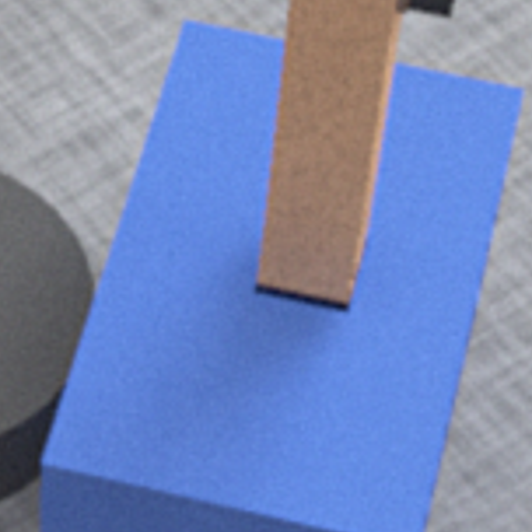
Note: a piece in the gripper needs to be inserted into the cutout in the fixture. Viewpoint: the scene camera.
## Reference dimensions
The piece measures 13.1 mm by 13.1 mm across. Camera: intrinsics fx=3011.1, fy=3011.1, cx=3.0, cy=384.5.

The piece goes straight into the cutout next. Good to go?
Yes. It's lined up and straight, so push it straight in.
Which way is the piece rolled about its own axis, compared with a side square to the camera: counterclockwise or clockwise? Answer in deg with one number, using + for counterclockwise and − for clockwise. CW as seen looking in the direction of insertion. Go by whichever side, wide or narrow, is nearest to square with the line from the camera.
-6
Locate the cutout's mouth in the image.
(310,265)
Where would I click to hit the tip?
(312,256)
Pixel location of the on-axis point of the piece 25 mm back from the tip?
(328,143)
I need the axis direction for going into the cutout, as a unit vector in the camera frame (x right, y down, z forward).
[0.00, 0.57, 0.82]
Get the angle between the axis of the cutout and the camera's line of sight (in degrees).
38
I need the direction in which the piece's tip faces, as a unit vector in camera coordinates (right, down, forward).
[0.00, 0.57, 0.82]
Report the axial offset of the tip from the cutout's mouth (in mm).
2.0
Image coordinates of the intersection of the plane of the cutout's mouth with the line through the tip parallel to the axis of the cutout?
(311,265)
